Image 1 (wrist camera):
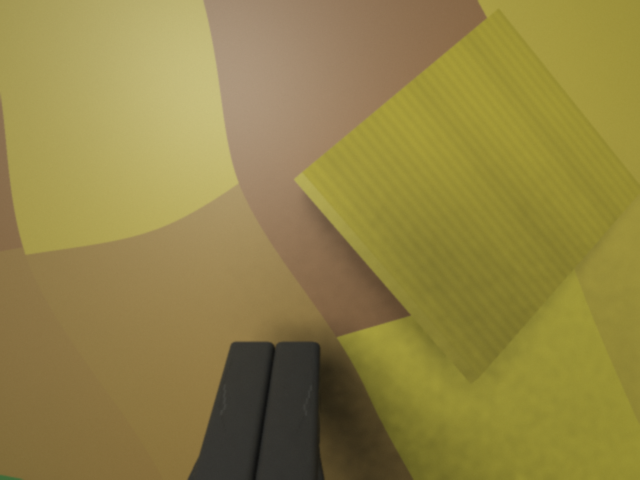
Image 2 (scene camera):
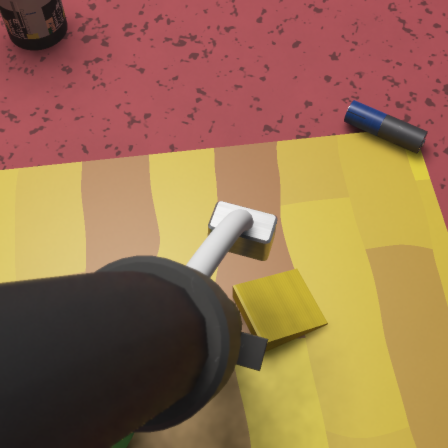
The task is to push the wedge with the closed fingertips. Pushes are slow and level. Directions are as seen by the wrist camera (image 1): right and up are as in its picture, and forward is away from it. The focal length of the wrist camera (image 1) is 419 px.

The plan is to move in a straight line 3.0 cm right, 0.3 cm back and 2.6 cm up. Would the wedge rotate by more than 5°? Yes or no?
No

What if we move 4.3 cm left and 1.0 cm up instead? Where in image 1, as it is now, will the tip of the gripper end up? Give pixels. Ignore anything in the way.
(61, 314)

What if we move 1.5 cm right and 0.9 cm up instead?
(352, 318)
